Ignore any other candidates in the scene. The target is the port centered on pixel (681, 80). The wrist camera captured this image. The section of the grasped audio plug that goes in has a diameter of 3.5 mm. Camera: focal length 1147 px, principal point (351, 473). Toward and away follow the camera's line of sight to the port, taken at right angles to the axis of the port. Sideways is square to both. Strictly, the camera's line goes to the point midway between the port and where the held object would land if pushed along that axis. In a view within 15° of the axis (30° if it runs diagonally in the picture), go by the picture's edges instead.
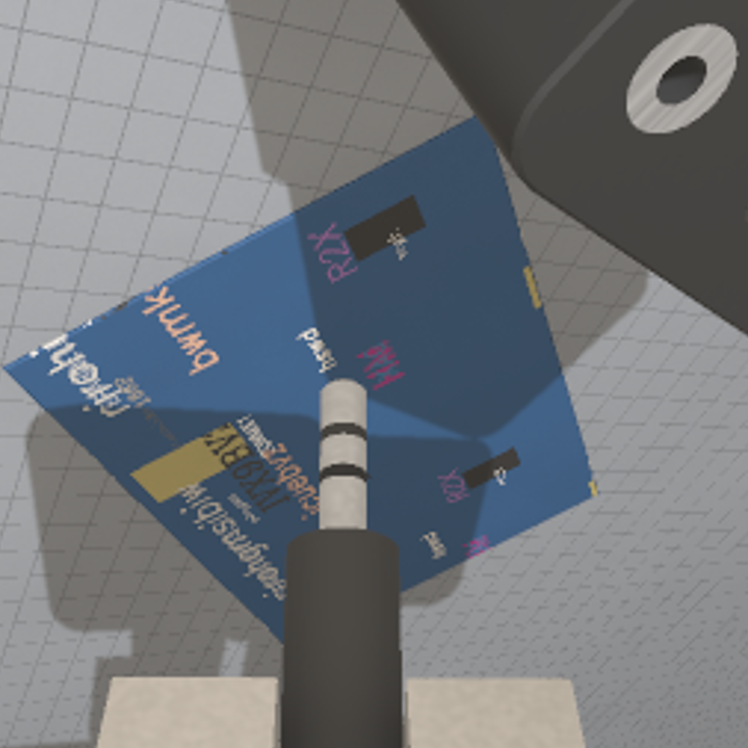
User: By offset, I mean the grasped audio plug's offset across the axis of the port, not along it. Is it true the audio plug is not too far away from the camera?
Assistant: No

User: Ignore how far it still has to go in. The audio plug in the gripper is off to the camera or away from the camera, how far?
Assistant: Away from the camera, 5 mm.

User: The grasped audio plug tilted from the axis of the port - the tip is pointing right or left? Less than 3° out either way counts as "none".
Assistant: Right

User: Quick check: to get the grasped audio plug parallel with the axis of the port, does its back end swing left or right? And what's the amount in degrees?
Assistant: 21.3° right

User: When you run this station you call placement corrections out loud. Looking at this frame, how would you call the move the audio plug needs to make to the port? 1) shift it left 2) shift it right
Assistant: 2
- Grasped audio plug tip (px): (343, 387)
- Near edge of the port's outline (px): (674, 61)
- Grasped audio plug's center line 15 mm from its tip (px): (342, 564)
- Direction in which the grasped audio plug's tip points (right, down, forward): [0.00, -0.88, 0.48]
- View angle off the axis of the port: 48.2°
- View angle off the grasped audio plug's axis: 57.0°
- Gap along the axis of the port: 2 mm
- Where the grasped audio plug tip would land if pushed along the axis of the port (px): (335, 370)
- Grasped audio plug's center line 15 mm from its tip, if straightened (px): (414, 539)
